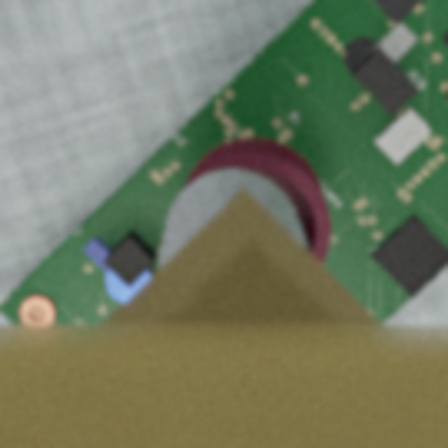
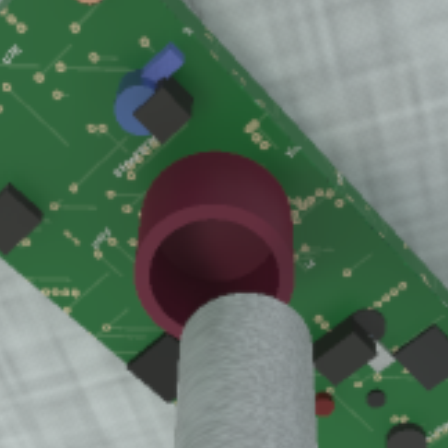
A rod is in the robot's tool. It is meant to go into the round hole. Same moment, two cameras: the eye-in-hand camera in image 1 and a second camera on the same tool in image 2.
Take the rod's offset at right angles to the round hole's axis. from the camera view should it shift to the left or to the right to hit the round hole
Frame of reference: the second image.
to the left
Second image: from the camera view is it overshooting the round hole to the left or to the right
to the right
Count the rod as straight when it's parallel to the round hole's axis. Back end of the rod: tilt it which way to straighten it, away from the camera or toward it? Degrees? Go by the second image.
Toward the camera, 2°
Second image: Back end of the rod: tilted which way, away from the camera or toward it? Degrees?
Away from the camera, 2°
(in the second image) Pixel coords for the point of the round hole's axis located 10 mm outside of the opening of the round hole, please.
[213, 314]
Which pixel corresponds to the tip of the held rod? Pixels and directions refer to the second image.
[246, 344]
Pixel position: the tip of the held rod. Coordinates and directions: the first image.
[232, 234]
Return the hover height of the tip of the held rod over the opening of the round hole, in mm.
22 mm
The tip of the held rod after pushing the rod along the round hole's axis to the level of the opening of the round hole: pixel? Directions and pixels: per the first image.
[235, 200]
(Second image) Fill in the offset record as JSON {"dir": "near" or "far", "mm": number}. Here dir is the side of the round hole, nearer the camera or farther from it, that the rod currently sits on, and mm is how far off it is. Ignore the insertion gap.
{"dir": "near", "mm": 3}
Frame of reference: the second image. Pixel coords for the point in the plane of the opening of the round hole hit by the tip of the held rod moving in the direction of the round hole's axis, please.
[246, 263]
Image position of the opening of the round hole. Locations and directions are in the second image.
[214, 278]
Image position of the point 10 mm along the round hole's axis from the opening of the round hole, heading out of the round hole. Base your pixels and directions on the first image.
[252, 246]
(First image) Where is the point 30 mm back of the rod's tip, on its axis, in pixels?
[237, 298]
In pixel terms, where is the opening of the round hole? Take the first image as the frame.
[252, 231]
